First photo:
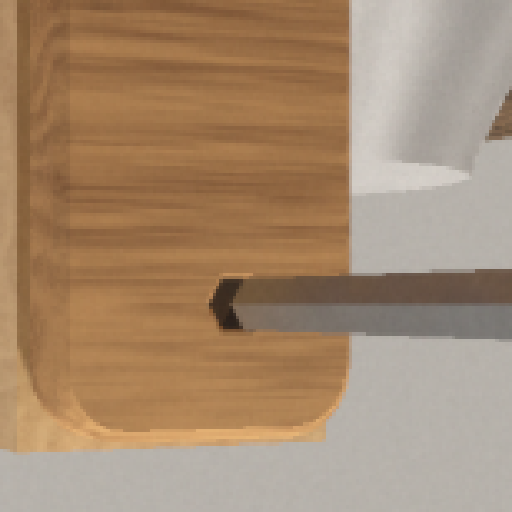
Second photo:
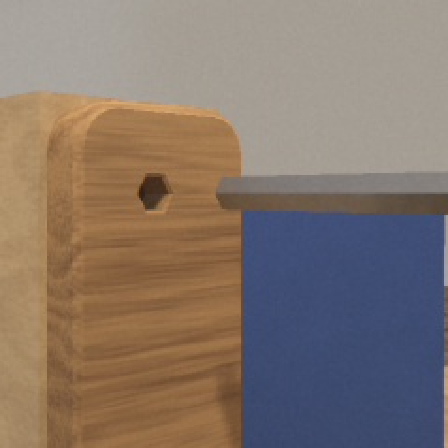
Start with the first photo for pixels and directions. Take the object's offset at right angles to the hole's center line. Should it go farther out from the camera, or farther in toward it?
Farther out from the camera, 3.5 mm.
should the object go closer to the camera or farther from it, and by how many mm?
farther from the camera, 3.5 mm
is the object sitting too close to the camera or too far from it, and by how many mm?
too close to the camera, 3.5 mm
